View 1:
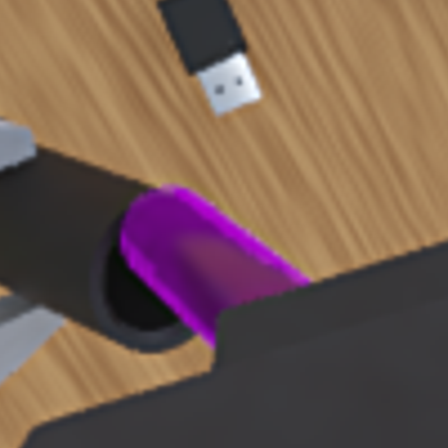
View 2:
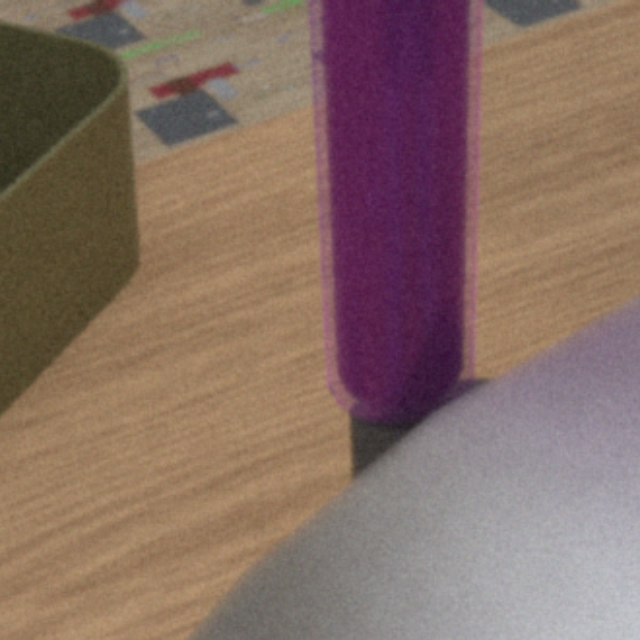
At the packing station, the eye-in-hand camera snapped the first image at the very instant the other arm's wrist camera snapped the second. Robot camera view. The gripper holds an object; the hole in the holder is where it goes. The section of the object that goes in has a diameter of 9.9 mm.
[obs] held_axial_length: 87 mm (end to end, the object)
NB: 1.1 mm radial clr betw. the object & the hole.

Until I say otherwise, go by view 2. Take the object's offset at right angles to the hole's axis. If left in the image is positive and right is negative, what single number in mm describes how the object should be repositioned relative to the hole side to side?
-4.7 mm
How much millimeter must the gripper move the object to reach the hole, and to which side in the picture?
4.7 mm to the right
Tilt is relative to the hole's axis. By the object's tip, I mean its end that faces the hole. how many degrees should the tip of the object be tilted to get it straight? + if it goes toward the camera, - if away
+16.9°
